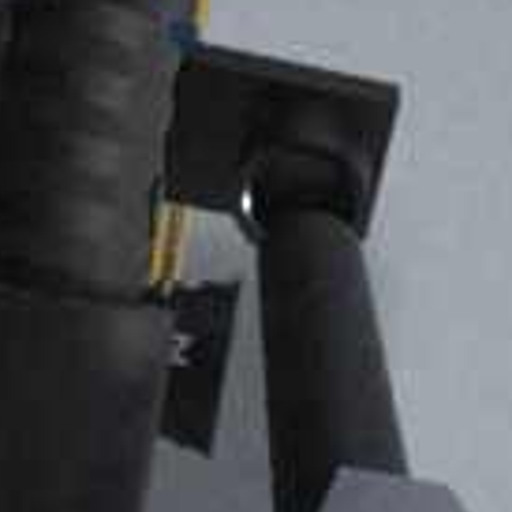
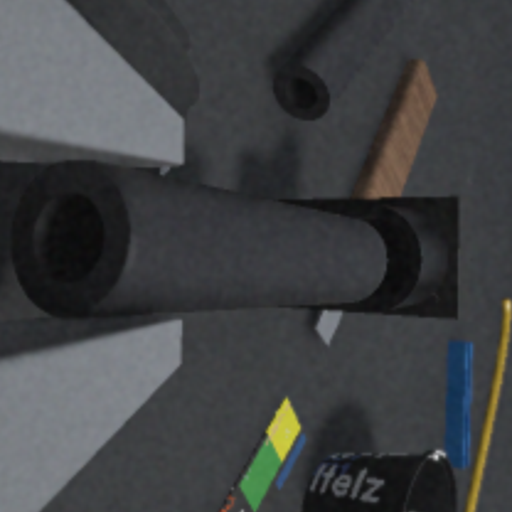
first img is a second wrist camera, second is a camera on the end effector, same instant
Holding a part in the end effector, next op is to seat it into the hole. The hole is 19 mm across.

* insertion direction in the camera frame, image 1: [0.00, -0.65, 0.76]
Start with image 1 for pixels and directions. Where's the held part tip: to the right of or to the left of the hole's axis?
right
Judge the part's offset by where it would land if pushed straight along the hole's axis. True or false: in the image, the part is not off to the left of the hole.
True
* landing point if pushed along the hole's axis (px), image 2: [382, 257]
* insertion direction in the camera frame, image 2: [0.50, 0.02, 0.86]
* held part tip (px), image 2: [346, 260]
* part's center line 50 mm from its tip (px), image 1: [335, 441]
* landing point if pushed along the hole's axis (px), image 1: [315, 207]
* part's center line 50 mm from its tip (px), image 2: [227, 250]
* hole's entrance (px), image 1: [300, 205]
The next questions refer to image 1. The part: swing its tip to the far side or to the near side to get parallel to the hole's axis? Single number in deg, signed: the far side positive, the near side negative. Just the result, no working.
-3
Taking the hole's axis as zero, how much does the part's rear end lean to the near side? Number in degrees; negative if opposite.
3
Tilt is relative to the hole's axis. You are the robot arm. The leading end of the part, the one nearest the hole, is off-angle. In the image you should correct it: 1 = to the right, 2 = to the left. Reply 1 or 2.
1
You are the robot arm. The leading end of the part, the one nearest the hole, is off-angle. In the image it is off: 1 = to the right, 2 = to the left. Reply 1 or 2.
2
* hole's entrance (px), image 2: [371, 258]
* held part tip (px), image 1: [310, 259]
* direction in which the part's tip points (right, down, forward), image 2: [0.40, 0.08, 0.91]
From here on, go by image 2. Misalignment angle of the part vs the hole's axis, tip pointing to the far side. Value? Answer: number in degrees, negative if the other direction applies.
7
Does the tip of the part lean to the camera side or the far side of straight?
It leans to the far side, by 7°.
